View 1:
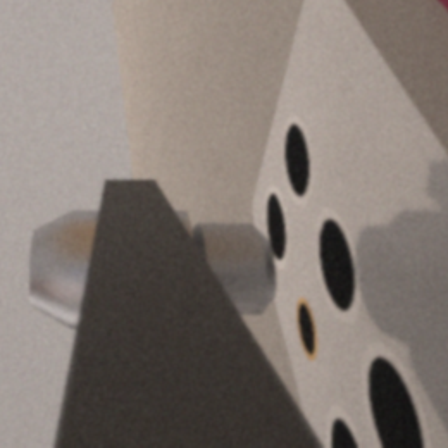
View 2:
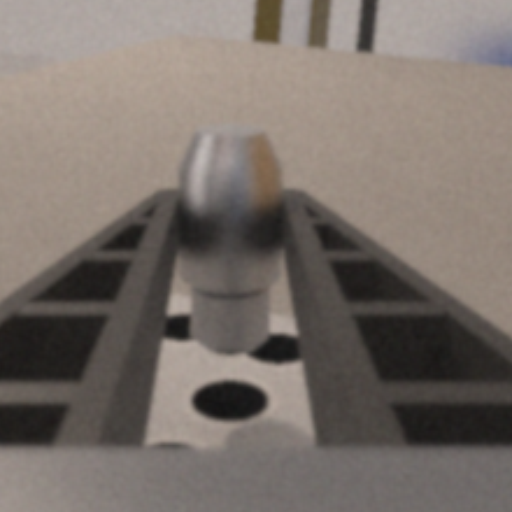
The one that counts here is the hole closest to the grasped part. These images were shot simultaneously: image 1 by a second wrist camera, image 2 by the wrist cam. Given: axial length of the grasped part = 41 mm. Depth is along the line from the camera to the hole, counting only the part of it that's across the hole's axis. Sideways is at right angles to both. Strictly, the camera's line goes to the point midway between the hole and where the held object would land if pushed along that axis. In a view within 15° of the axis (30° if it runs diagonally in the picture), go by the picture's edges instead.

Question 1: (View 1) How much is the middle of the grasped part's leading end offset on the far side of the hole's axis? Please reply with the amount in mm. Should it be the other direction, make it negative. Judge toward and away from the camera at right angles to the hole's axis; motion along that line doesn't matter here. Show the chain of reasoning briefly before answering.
View 1: tip at (267, 267), hole at (335, 263)
View 2: tip at (230, 342), hole at (230, 399)
Let g be the gap along the axis, d the offset away from view 1's camera, and s the offset downward in view 1
s ≈ 0.7 mm
In view 1 it looks 11.3 mm out along the axis: 0.93 g + 0.36 d = 11.3
In view 2 it looks 0.0 mm across the axis (right is positive): -0.55 d - 0.84 s = 0.0
Solving: g = 12.6 mm, d = -1.1 mm
Answer: -1.1
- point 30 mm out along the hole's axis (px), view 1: (167, 263)
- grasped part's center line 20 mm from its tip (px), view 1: (153, 267)
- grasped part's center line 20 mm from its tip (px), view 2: (230, 241)
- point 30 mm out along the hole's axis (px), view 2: (230, 252)
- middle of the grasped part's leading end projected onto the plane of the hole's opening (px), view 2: (229, 403)
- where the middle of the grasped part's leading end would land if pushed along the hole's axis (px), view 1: (338, 267)
